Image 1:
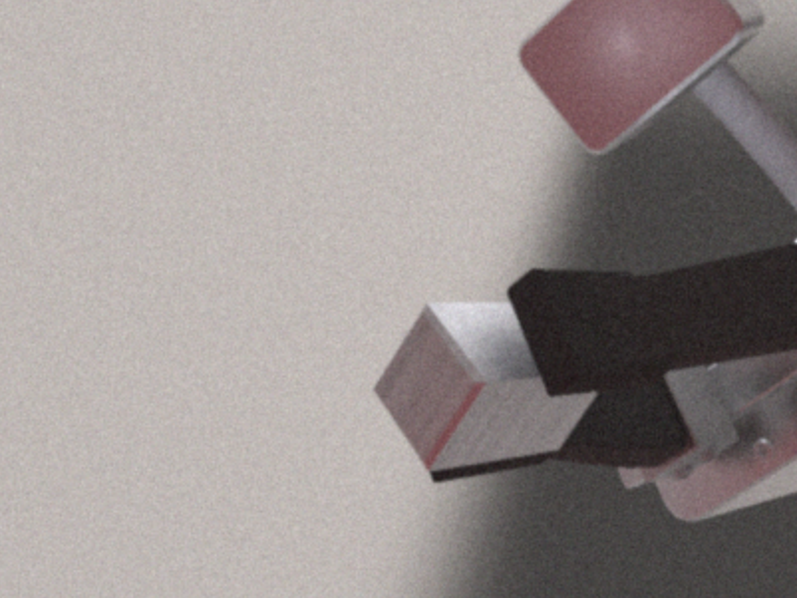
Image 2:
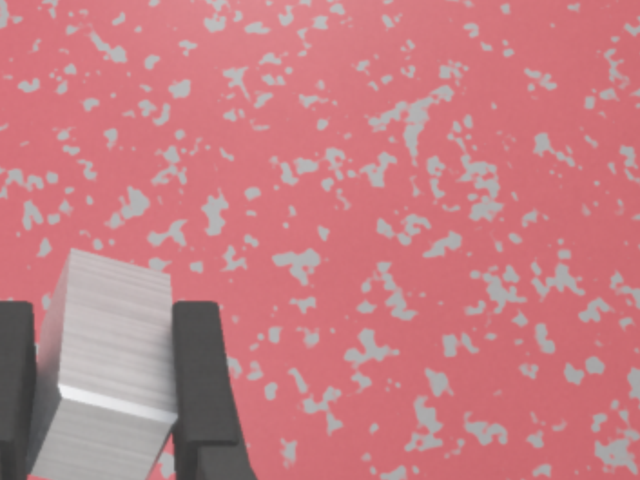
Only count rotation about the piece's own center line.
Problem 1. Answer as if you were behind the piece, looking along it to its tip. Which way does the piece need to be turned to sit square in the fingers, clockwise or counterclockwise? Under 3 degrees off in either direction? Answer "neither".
counterclockwise
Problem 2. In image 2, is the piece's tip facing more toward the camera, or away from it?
away
